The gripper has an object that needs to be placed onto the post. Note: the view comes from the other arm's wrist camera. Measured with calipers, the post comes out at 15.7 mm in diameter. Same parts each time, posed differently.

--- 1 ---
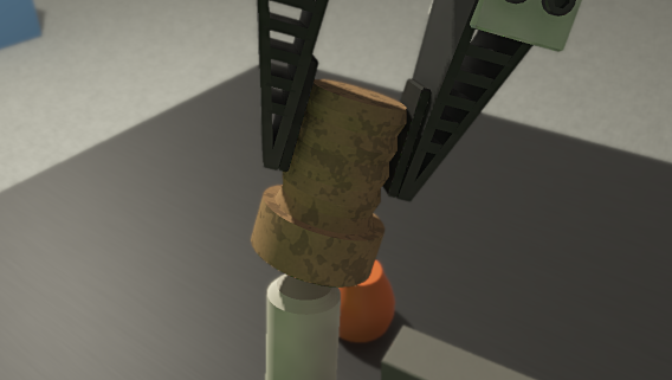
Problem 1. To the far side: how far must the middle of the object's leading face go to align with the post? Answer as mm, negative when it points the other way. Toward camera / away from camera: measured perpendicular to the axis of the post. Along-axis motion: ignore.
-2
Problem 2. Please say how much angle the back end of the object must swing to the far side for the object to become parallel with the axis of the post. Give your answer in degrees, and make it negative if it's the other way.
-4.2
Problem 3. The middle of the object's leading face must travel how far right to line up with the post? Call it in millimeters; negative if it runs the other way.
-1

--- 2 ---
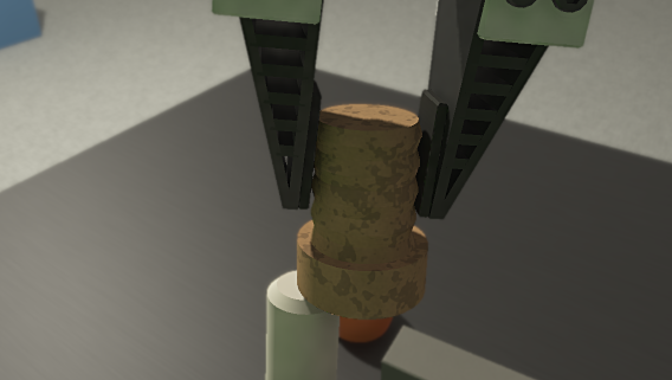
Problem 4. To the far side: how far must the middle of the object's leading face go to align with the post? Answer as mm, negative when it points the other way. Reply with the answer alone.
+1
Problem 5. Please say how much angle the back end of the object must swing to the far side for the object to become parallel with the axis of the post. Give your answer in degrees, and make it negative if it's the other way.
-0.7
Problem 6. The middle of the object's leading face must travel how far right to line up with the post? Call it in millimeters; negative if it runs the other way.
-12

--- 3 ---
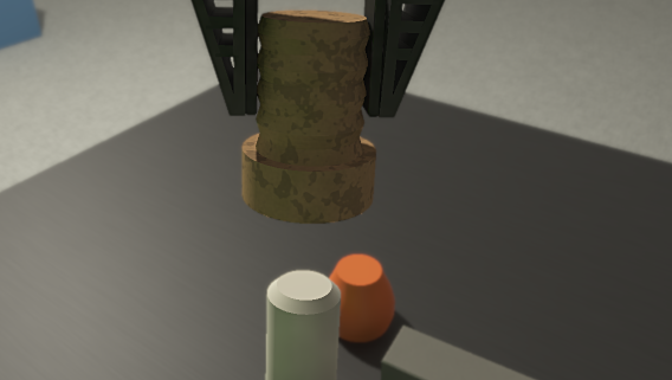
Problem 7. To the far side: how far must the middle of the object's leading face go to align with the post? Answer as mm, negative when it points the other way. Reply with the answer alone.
0
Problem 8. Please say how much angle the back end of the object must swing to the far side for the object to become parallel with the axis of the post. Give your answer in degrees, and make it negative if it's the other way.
0.0
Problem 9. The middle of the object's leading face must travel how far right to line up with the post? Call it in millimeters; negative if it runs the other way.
0

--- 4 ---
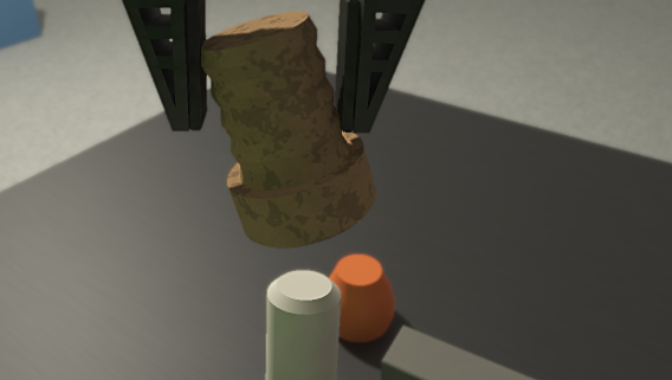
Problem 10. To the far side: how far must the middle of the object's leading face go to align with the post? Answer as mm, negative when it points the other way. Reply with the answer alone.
+6
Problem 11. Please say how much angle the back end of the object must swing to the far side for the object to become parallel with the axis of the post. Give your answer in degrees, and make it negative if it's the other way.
+5.1
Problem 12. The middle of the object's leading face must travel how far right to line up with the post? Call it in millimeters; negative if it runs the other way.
0
